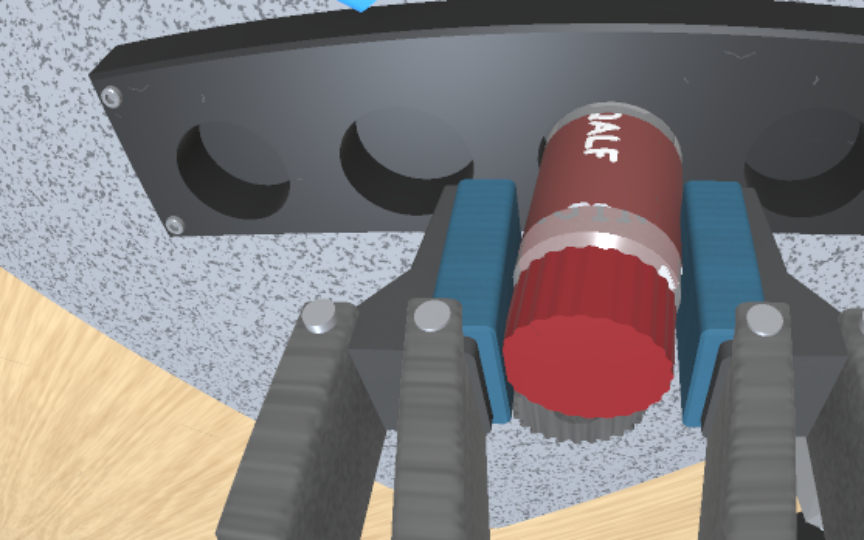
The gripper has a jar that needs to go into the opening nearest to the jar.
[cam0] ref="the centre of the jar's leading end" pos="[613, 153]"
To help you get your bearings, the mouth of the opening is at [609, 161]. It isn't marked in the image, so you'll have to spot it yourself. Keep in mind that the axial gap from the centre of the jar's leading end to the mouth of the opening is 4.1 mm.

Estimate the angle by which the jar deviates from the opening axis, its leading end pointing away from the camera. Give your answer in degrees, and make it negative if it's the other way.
0

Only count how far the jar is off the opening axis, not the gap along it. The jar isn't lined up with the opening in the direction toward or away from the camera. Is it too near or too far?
Too near

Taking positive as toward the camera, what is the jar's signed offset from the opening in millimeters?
+4.9 mm

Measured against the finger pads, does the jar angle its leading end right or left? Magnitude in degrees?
5° right

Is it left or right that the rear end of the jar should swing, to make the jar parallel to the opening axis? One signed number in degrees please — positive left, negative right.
-5

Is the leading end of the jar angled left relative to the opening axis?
no
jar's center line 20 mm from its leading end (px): [604, 226]
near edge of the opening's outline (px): [607, 101]
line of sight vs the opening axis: 37°
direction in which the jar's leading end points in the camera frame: [0.14, -0.74, 0.66]
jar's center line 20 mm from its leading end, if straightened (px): [615, 227]
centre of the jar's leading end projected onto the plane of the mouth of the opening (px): [613, 140]
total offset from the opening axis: 5.0 mm
